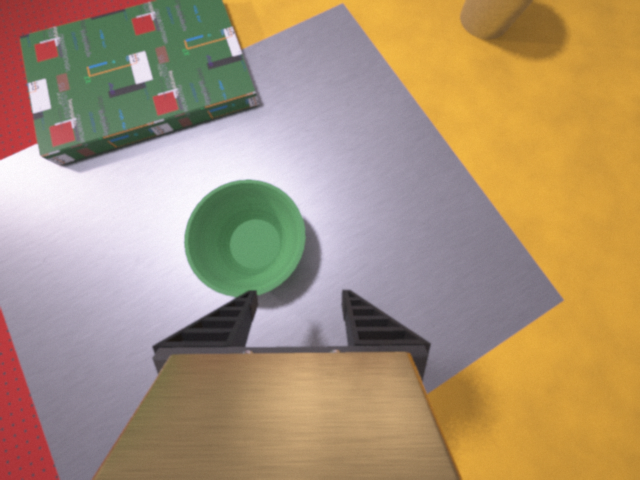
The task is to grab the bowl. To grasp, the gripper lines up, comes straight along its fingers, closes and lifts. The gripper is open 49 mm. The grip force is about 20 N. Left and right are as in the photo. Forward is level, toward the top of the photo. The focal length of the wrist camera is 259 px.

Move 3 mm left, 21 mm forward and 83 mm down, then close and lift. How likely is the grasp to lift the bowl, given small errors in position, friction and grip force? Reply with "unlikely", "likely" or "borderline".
unlikely

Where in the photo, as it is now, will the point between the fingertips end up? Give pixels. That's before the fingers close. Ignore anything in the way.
[302, 271]

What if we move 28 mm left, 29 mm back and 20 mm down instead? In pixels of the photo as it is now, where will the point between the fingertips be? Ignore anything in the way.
[256, 343]

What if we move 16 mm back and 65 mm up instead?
[285, 352]

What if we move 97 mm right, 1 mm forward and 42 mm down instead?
[433, 295]
